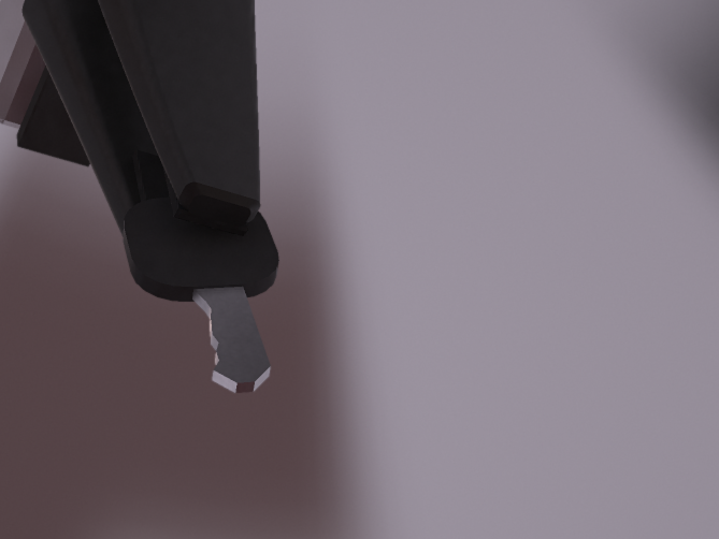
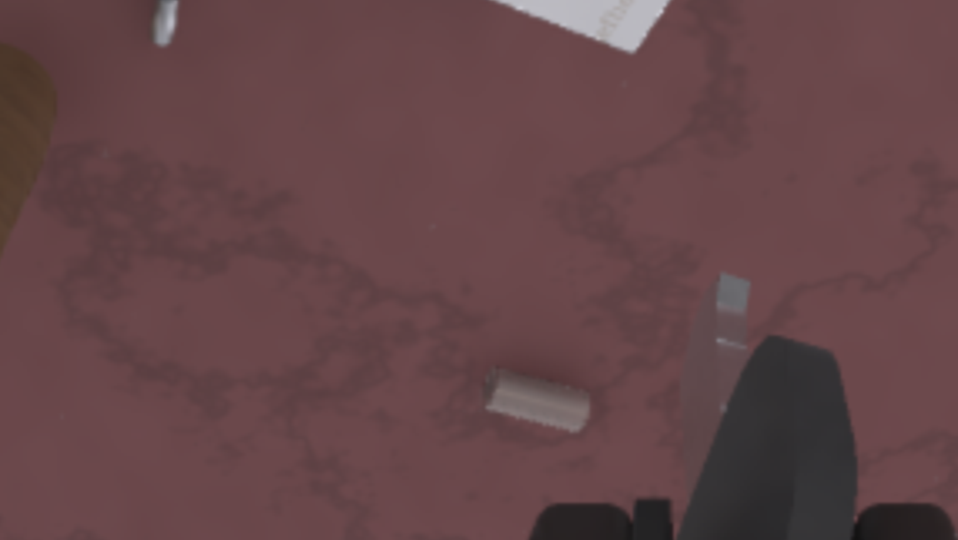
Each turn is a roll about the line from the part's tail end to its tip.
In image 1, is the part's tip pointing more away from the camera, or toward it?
Toward

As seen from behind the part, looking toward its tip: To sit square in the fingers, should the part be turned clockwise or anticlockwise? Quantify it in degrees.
Anticlockwise, 19 degrees
